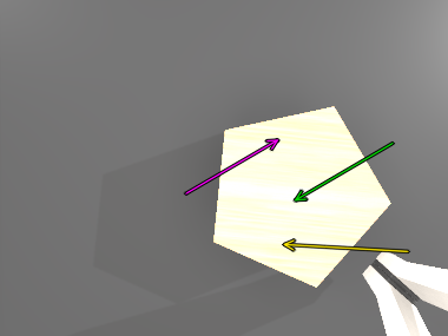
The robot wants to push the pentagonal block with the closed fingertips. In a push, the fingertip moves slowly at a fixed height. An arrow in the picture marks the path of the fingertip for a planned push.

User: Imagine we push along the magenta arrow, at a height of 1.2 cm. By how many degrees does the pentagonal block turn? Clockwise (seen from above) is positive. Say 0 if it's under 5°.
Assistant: 36
